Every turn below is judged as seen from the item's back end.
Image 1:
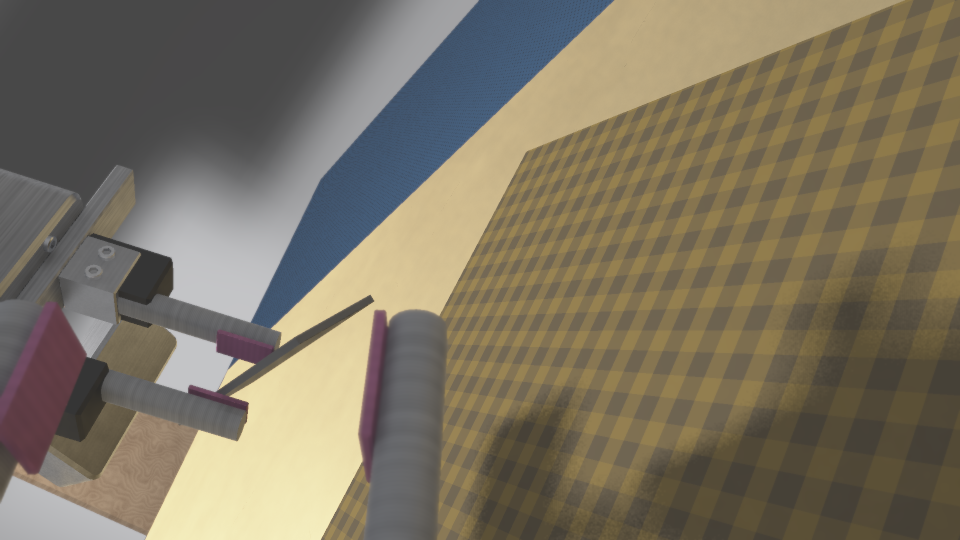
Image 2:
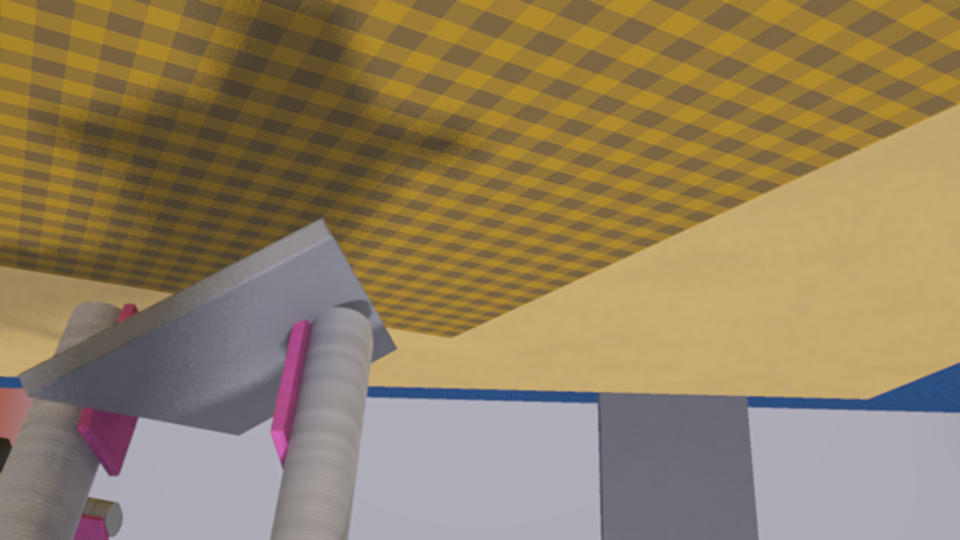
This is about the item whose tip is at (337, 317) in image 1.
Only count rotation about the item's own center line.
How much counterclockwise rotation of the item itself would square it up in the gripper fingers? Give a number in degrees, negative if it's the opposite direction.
-30.6
